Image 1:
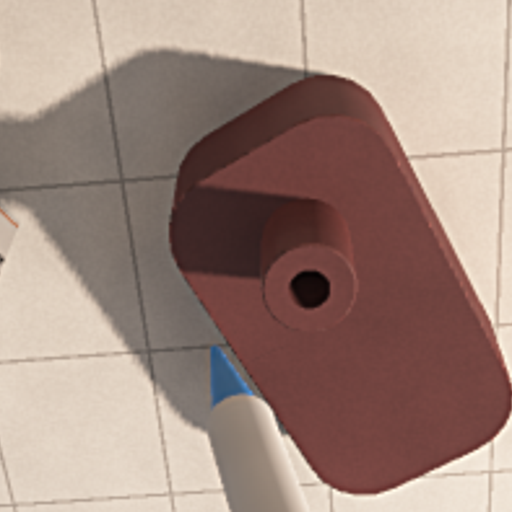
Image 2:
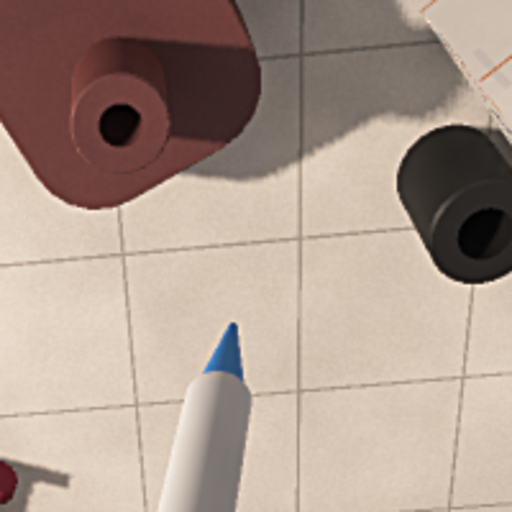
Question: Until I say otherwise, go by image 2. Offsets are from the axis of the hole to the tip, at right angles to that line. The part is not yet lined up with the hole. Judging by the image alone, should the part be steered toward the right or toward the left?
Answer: Toward the left

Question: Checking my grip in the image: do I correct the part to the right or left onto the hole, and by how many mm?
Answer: Left, 12.2 mm

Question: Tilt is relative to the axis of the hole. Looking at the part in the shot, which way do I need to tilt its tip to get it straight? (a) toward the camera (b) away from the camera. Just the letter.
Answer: a

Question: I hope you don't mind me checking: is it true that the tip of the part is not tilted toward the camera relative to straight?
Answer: Yes

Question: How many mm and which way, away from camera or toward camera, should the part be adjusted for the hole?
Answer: 14.1 mm toward the camera.

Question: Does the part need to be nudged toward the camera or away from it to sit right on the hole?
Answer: Toward it

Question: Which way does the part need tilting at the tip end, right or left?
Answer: Left

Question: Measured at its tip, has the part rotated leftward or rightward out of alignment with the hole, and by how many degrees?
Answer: Rightward, 10°

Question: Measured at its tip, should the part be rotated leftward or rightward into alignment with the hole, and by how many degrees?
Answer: Leftward, 10°
